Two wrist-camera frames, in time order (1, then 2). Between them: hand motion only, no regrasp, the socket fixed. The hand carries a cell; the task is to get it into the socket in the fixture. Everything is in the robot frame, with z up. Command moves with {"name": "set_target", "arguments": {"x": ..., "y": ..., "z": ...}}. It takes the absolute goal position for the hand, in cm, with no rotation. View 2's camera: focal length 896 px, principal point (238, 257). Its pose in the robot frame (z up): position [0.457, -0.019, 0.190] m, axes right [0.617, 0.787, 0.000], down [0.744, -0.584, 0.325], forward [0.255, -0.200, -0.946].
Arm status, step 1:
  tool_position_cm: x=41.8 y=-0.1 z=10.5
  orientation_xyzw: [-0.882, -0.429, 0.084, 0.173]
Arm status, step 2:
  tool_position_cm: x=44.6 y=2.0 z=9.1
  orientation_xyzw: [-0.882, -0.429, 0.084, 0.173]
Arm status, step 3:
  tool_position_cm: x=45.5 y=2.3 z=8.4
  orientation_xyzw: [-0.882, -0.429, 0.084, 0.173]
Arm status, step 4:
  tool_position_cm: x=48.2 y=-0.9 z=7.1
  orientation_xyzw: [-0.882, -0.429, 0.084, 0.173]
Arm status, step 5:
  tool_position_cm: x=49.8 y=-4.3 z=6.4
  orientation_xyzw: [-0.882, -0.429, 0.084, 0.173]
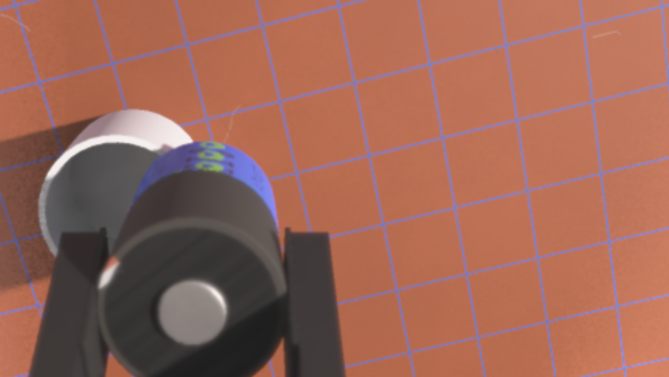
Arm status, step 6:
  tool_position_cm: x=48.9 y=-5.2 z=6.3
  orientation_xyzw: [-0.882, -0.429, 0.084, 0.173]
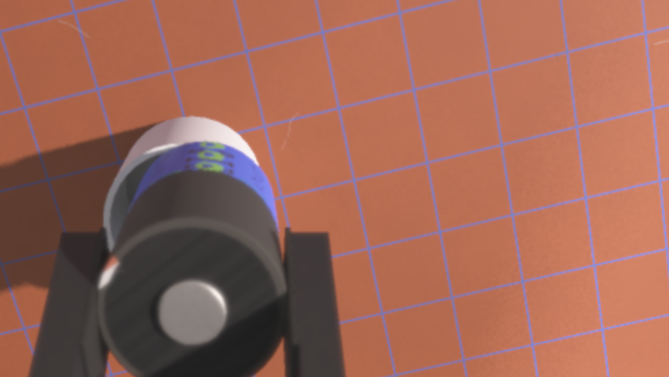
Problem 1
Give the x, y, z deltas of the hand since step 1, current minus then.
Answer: x=7.1 y=-5.1 z=-4.2

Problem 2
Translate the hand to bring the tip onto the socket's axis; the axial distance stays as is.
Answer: {"name": "set_target", "arguments": {"x": 48.9, "y": -5.7, "z": 6.3}}

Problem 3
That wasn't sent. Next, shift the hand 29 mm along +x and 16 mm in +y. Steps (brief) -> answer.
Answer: Now at x=48.9 y=-5.2 z=6.3
Move by x=2.9 y=1.6 z=0.0
x: 48.9 + 2.9 = 51.8
y: -5.2 + 1.6 = -3.6
z: 6.3 + 0.0 = 6.3
Answer: {"name": "set_target", "arguments": {"x": 51.8, "y": -3.6, "z": 6.3}}
